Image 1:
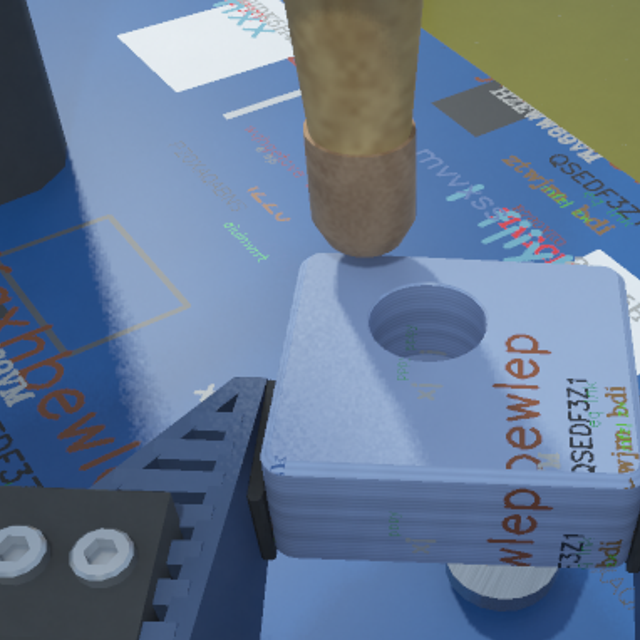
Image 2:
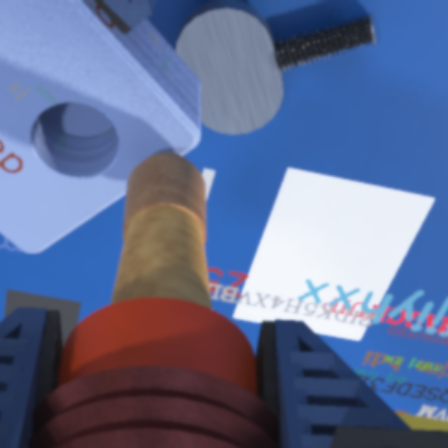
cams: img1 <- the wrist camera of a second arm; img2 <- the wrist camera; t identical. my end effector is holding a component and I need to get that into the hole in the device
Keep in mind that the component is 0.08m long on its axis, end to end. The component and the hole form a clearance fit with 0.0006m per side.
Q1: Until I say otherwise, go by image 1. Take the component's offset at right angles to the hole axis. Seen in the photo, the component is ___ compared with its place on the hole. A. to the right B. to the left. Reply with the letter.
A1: B
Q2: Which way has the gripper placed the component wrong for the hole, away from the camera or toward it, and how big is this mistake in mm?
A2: Away from the camera, 14 mm.
